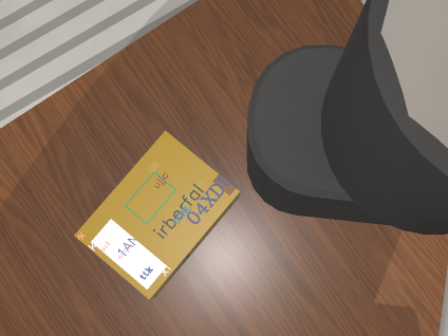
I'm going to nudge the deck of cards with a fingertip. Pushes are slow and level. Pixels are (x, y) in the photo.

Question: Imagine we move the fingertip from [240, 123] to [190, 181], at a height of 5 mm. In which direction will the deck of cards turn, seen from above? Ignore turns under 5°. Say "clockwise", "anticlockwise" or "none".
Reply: none
